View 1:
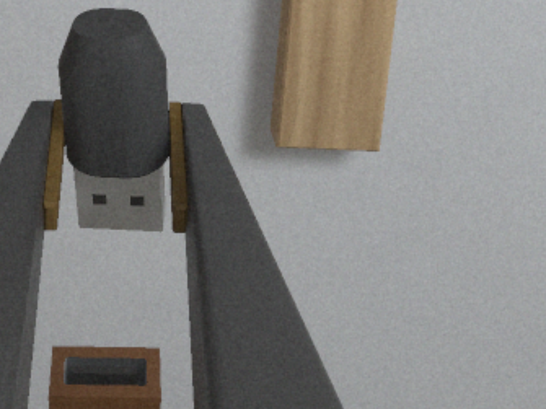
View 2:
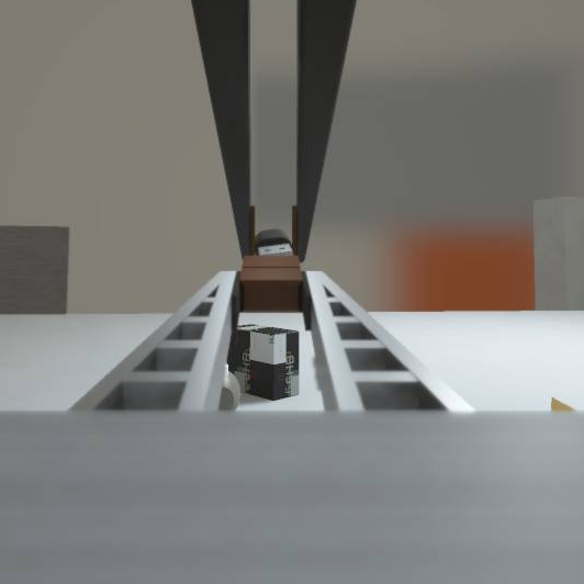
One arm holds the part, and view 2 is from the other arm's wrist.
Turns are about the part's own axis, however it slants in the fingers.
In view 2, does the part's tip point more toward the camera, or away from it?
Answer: Toward
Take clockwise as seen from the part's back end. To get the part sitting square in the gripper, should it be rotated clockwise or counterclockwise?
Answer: Counterclockwise
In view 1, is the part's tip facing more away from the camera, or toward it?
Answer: Away
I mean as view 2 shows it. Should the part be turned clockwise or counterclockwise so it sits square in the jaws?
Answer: Clockwise
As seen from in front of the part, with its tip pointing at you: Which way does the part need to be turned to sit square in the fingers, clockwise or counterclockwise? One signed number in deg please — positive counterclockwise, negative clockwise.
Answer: -7
